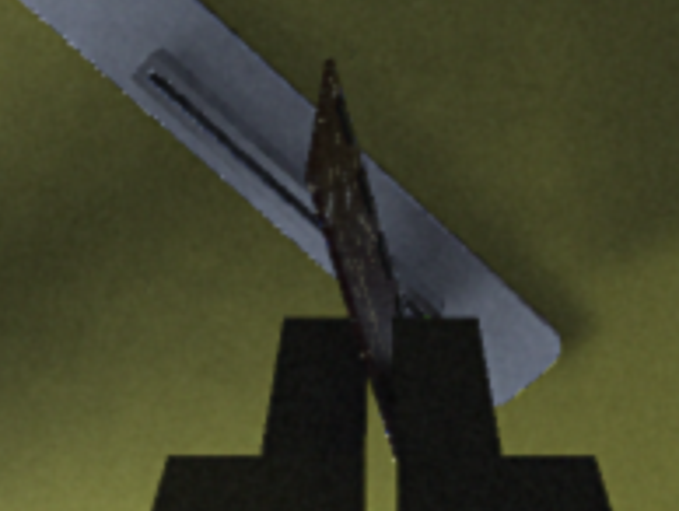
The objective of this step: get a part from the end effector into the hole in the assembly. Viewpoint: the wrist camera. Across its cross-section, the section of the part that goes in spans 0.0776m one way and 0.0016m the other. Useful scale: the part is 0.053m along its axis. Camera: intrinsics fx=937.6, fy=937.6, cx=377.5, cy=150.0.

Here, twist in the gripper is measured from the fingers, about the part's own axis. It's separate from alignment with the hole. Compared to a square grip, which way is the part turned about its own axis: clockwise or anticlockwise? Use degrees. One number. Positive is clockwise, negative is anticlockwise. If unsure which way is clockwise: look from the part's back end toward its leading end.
-14
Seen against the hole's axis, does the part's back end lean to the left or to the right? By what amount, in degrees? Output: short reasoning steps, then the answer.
Leading end at (381, 237)
50 mm back along its center line: (382, 393)
If it were straight, that would be at (353, 371)
The difference has a component of 35.6 px to the right
At about 6.6 px/mm, that's 35.6 / 6.6 = 5.4 mm
Its back end leans asin(5.4 / 50) = 6° that way, so its leading end points to the left
Answer: right, 6°
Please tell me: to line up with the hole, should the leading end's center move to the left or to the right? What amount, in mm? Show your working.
Leading end at (381, 237), hole at (291, 200)
Gap along the axis ≈ 10.0 mm
Pushed straight in, it lands at (385, 218)
Its miss has a component of 95.2 px to the right
Scale that way ≈ 4.73 px/mm
Offset = 95.2 / 4.73 = 20.1 mm
Answer: left, 20.1 mm
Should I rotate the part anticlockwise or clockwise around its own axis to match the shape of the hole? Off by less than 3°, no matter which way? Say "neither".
anticlockwise
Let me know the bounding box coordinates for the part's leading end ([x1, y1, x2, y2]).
[327, 65, 428, 385]
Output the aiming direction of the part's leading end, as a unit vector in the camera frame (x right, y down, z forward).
[0.00, -0.39, 0.92]
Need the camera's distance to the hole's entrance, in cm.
20.0 cm
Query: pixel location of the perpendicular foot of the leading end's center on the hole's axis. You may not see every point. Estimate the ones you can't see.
(282, 218)
